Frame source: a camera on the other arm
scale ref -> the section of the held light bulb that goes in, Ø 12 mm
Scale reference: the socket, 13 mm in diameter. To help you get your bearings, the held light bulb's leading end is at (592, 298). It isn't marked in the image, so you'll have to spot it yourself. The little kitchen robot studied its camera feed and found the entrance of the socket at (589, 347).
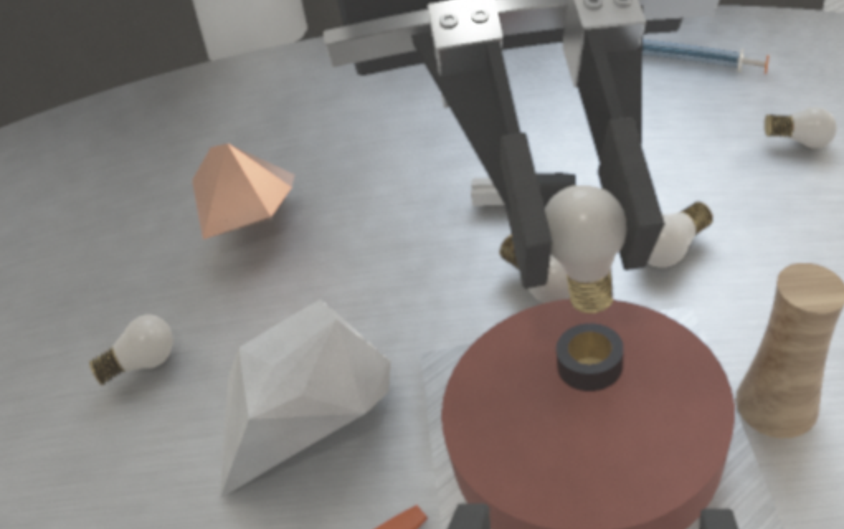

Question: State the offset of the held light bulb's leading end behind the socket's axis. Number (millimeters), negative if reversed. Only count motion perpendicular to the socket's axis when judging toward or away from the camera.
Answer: -2.9
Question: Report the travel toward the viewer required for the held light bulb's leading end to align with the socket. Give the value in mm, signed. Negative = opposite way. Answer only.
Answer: -2.9
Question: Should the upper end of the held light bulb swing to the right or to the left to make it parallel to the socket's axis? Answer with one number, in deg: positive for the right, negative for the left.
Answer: 4
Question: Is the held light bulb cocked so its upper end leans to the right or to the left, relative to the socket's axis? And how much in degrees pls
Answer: 4° left
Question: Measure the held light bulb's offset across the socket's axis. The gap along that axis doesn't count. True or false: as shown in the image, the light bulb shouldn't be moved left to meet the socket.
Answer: False
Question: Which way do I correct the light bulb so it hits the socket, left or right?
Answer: left
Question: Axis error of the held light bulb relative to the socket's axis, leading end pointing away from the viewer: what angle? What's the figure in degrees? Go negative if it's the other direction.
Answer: 1
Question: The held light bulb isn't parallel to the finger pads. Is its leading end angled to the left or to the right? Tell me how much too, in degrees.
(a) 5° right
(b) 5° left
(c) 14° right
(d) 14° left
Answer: a
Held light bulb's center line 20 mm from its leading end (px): (585, 242)
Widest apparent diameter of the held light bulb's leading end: 43 px
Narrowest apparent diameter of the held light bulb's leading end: 30 px
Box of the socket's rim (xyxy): [567, 331, 611, 364]
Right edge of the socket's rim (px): (611, 347)
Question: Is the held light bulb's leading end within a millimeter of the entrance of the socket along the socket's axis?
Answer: No
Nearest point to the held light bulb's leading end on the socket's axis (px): (589, 291)
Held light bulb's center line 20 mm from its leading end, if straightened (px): (591, 241)
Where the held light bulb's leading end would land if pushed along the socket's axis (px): (592, 354)
